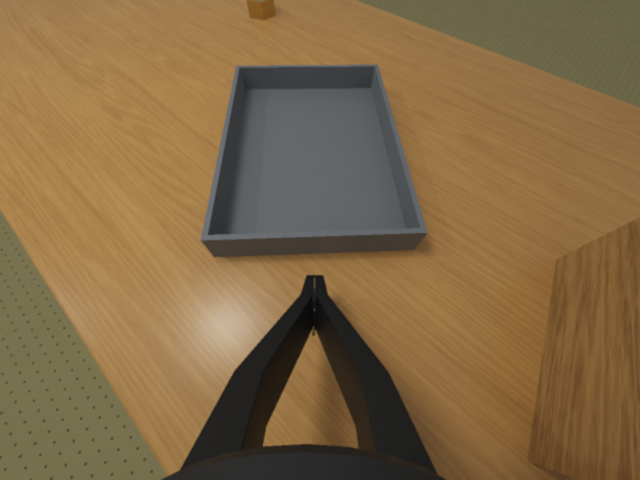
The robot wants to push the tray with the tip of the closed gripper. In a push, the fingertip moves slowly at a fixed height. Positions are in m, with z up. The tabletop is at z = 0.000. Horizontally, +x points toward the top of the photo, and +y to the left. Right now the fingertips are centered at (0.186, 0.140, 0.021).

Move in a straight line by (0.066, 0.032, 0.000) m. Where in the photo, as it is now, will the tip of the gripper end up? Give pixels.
(272, 203)

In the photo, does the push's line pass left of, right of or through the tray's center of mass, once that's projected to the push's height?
Left of it

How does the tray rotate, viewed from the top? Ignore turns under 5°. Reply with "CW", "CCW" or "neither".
CW
